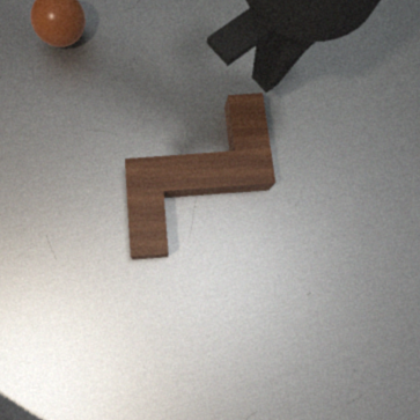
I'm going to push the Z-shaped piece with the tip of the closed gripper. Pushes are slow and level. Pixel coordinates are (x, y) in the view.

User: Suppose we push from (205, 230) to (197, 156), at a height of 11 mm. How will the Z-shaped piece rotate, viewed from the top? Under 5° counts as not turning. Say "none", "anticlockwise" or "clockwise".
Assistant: none

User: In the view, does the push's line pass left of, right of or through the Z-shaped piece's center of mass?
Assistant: Through it

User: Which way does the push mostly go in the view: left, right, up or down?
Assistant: up
